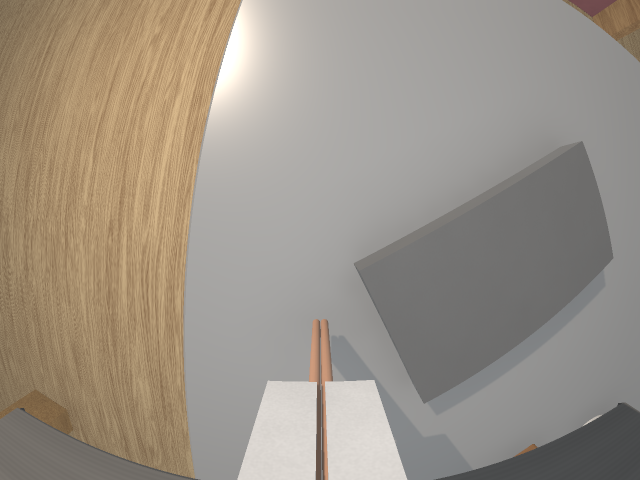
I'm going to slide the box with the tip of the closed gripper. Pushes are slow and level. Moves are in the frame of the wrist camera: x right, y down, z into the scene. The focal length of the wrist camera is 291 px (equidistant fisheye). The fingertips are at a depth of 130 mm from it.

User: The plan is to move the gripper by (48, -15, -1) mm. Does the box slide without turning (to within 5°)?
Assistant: Yes.
